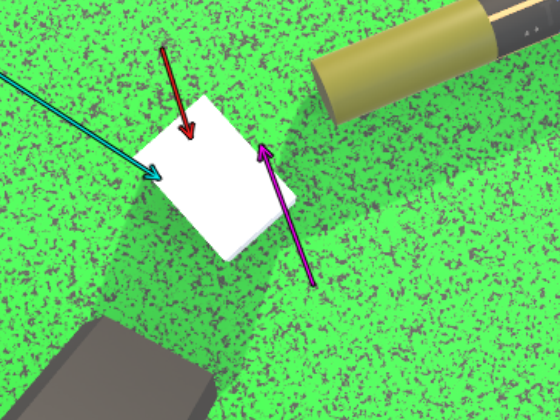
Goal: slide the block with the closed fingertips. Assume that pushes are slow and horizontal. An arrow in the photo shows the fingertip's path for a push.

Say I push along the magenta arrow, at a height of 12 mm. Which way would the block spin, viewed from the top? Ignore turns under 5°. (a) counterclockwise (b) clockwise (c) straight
a
